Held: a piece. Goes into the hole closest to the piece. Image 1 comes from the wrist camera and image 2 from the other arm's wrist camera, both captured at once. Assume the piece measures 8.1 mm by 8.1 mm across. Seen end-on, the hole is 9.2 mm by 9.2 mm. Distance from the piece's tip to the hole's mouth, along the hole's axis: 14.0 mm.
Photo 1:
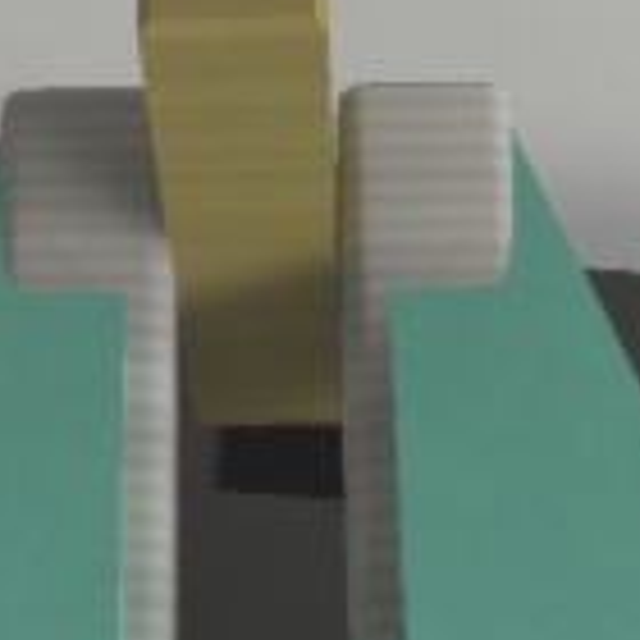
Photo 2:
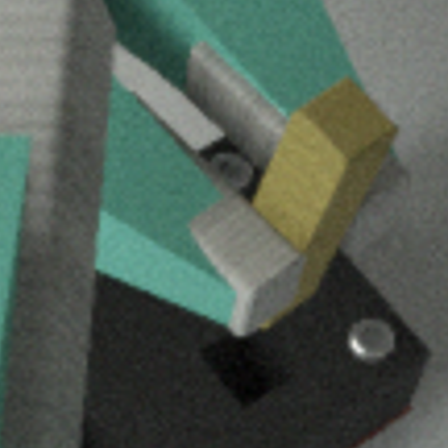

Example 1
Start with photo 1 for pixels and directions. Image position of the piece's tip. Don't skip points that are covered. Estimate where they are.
(269, 362)
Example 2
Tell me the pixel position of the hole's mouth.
(288, 424)
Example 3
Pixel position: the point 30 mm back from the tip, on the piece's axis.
(241, 60)
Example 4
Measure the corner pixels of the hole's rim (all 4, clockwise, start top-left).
(220, 349), (368, 359), (359, 501), (206, 490)
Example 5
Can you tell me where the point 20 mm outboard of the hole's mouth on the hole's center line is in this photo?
(287, 290)
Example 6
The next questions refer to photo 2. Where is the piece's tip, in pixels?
(264, 288)
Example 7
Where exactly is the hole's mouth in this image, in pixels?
(251, 361)
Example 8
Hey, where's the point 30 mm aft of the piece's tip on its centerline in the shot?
(328, 159)
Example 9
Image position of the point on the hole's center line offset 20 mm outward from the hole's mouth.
(275, 278)
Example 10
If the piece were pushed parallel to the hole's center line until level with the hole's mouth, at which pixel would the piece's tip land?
(248, 346)
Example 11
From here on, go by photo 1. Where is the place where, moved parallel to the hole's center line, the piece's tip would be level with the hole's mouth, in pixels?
(271, 450)
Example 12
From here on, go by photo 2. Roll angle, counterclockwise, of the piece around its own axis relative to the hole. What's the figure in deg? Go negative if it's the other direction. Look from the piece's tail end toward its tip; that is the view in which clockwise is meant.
5
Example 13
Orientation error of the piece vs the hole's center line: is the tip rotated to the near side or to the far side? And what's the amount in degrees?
Far side, 1°
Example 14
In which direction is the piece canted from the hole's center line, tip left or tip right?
Left
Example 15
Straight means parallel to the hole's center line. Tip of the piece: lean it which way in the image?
Right
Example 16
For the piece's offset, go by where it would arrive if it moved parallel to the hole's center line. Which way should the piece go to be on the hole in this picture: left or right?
right
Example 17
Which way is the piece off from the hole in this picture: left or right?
left
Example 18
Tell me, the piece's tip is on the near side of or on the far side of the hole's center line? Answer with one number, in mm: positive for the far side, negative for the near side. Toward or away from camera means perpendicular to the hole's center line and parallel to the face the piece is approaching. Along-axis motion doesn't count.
1.8
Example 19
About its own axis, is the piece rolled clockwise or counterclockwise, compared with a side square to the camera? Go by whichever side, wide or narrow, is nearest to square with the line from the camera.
Clockwise
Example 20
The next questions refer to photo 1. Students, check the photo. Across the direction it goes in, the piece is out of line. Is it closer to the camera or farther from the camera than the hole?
Closer
